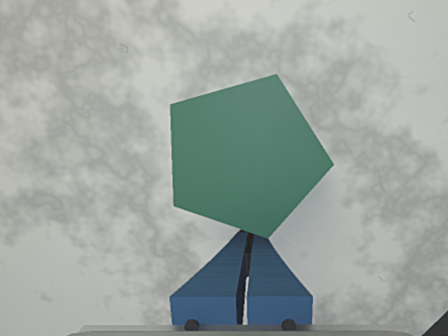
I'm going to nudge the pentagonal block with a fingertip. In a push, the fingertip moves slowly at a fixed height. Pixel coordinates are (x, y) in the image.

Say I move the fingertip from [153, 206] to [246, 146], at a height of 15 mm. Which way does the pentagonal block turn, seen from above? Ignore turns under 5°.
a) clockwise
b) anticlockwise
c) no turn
c
